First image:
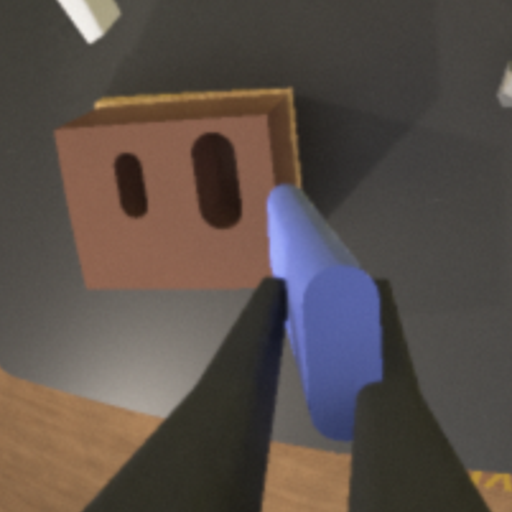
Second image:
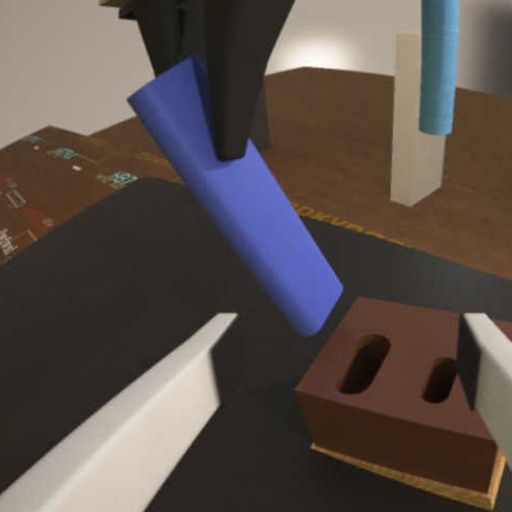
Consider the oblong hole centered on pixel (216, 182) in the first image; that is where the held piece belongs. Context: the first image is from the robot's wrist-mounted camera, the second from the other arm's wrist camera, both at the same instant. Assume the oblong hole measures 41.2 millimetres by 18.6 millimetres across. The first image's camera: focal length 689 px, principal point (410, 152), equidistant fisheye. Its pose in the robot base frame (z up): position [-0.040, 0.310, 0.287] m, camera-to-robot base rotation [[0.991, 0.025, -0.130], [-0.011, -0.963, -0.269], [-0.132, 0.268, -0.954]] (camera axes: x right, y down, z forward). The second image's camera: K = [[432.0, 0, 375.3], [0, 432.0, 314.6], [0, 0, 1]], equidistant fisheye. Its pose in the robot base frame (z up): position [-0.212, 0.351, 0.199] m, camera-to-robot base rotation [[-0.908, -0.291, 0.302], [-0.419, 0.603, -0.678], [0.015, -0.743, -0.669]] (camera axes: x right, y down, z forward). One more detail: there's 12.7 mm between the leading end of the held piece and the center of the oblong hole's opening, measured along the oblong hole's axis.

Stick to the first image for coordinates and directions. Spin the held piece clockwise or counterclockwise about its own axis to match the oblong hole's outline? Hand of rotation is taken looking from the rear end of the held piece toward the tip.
counterclockwise
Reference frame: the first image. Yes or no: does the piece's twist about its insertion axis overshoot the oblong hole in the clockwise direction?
Yes
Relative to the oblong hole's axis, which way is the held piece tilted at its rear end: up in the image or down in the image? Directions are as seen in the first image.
up
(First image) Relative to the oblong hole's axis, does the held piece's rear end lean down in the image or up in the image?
up
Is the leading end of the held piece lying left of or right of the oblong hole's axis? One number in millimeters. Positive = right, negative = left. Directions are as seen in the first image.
31
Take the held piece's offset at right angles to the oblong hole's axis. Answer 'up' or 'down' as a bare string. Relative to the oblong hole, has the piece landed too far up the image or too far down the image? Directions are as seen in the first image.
down
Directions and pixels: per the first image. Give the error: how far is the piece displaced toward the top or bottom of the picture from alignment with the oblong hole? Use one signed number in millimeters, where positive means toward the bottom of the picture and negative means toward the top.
+16 mm
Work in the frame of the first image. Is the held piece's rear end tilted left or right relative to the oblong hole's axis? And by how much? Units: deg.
14 degrees right
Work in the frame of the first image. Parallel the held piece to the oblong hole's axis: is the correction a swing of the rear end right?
no
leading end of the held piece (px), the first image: (288, 232)
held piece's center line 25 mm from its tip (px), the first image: (294, 245)
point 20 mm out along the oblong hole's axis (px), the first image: (202, 198)
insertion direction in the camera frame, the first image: [0.00, -0.26, 0.96]
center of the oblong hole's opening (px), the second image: (362, 362)
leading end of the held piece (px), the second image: (320, 309)
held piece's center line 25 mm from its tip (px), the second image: (296, 273)
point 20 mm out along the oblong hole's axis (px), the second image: (357, 331)
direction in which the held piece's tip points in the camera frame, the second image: [0.41, 0.67, 0.62]
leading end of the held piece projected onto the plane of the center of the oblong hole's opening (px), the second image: (325, 327)
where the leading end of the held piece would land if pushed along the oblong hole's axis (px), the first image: (293, 220)
